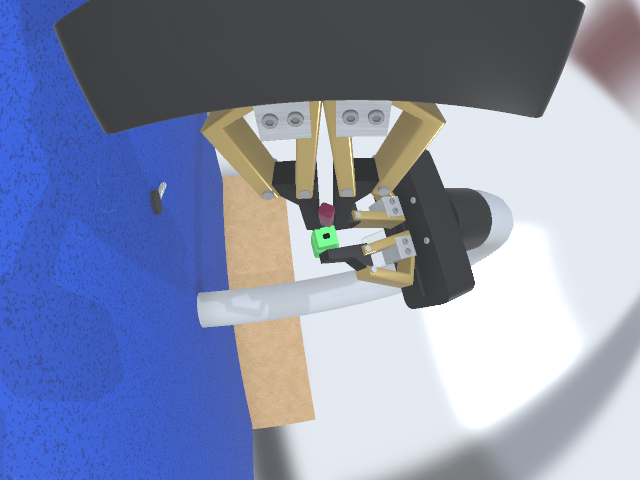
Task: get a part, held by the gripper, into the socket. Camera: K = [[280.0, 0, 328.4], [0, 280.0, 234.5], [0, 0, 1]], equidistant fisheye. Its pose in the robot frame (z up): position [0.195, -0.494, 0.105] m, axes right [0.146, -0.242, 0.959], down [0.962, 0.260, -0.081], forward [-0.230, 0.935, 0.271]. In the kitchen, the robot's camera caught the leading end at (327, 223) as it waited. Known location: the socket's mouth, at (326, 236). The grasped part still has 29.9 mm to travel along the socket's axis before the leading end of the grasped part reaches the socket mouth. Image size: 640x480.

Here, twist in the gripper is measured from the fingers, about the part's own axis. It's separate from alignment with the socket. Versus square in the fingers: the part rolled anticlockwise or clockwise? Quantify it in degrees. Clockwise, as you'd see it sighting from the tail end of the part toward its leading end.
Can't tell exactly from this view: somewhere between 35° clockwise and 4° anticlockwise. A closer look or another angle would help.
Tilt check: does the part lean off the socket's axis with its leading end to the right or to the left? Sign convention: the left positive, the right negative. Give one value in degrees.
-5
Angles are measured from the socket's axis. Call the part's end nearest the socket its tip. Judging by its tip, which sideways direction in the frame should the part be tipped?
Left
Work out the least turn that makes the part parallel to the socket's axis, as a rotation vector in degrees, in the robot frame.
[-6, 1, -5]
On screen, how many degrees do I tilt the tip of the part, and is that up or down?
6°, down
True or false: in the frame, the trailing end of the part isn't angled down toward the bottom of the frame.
False
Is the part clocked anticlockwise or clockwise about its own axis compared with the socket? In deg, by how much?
Hard to tell from this view: probably between 67° clockwise and 29° clockwise. A closer look or another angle would help.
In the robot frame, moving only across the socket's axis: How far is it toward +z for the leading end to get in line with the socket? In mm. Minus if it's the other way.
2.0
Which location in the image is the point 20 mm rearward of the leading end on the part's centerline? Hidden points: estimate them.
(326, 216)
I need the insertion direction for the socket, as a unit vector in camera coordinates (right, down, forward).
[-0.09, 0.24, 0.97]
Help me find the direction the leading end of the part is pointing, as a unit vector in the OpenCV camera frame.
[0.00, 0.14, 0.99]
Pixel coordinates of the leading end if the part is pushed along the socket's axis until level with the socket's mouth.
(323, 236)
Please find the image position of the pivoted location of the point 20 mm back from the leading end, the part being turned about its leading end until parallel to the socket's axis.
(330, 212)
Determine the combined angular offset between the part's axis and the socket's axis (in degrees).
8
